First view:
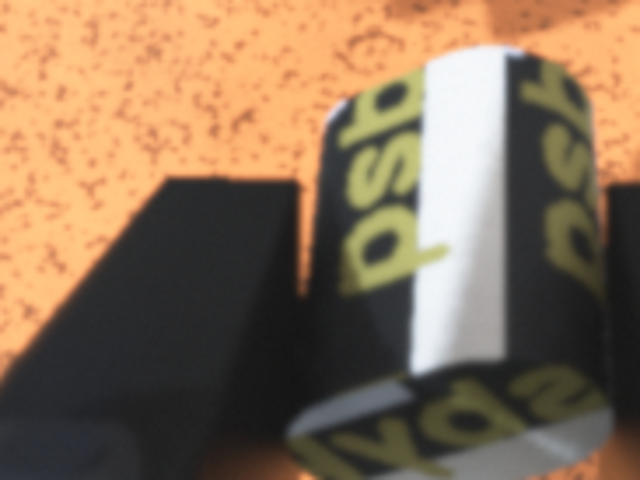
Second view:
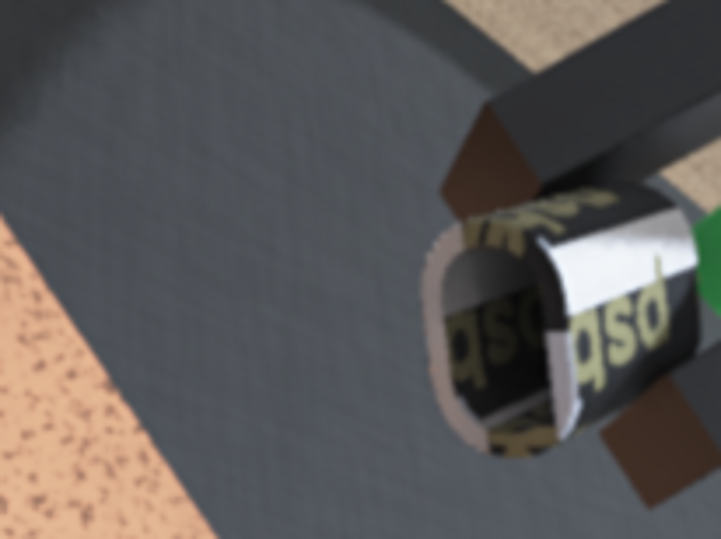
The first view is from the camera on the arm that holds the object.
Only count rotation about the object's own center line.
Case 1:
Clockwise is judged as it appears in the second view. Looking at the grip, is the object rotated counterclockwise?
No

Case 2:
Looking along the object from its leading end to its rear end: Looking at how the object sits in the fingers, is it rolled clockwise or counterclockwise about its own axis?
Clockwise

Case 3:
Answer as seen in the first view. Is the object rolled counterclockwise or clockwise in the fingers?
Counterclockwise

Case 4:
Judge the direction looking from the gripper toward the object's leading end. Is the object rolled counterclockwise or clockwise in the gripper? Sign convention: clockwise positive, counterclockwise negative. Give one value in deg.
-32
